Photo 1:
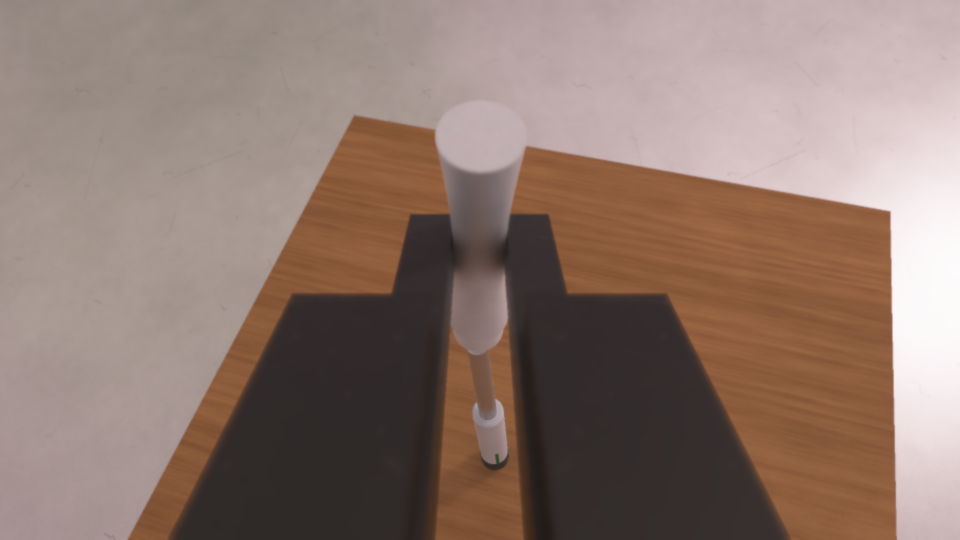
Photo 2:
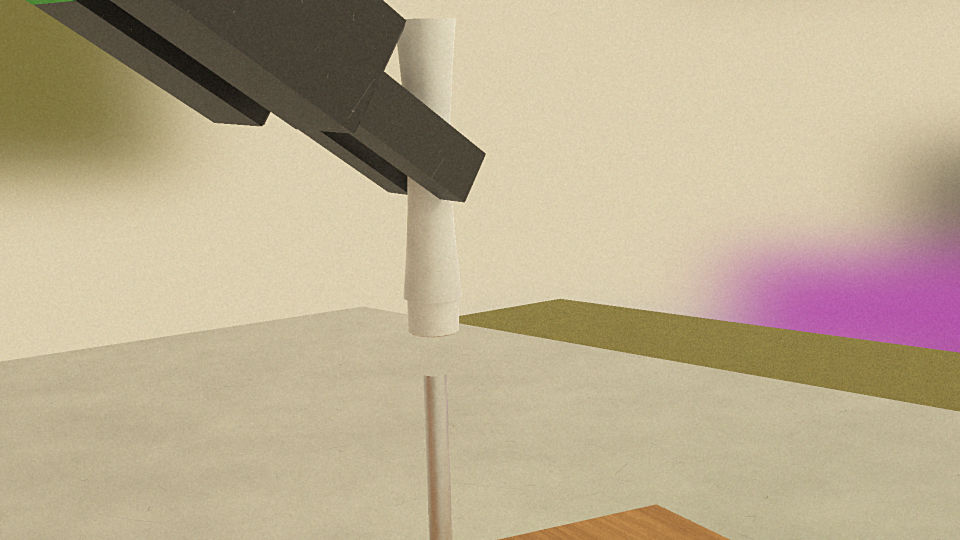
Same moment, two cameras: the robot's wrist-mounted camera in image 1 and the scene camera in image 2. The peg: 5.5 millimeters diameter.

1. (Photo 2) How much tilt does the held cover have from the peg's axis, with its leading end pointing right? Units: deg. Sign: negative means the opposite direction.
-0.4
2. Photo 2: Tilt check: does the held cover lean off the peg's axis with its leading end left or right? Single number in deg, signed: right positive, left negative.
-0.4
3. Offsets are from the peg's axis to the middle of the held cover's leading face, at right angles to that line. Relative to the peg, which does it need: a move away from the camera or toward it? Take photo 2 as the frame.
away
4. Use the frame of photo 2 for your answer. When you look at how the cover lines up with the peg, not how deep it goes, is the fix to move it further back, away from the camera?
Yes
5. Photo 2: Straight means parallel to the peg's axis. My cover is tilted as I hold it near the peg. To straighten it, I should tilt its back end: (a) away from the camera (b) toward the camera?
a
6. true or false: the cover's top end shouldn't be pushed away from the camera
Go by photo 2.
false
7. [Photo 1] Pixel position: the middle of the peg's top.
[477, 345]
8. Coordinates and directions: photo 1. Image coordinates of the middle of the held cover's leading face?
[478, 328]
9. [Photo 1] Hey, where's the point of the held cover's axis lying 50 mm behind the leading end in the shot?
[479, 208]
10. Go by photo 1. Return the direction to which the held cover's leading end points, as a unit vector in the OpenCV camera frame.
[-0.01, 0.49, 0.87]
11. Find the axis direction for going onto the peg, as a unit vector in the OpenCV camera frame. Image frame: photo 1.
[0.07, 0.54, 0.84]
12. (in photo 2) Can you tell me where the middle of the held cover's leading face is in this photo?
[433, 330]
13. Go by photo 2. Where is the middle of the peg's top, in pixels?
[435, 373]
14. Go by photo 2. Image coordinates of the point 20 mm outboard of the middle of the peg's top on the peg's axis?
[431, 287]
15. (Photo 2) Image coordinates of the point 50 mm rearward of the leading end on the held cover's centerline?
[427, 108]
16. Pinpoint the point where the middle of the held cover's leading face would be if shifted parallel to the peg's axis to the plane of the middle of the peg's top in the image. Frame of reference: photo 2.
[435, 374]
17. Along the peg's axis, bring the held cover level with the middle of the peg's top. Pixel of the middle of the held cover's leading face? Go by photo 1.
[480, 347]
